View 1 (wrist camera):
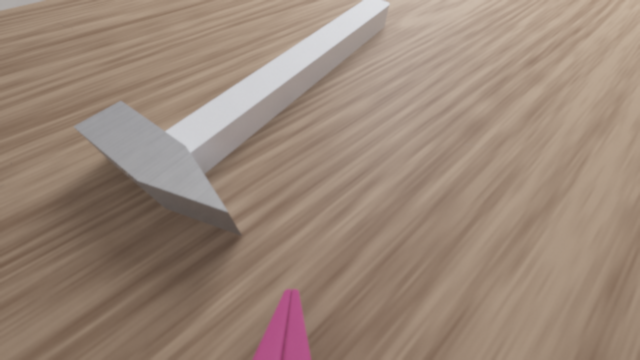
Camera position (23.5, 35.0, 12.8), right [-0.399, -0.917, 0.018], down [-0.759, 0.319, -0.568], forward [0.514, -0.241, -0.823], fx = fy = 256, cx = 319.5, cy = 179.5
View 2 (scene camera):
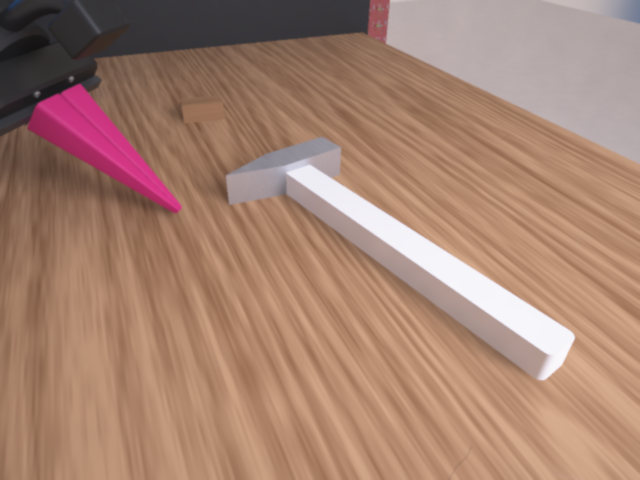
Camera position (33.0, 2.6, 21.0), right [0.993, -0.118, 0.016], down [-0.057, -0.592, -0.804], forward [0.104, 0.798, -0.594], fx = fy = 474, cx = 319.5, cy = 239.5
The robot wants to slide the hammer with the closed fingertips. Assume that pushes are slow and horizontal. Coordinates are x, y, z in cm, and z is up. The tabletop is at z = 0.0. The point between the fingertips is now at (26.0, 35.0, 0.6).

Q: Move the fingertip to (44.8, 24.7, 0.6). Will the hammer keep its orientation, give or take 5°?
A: No
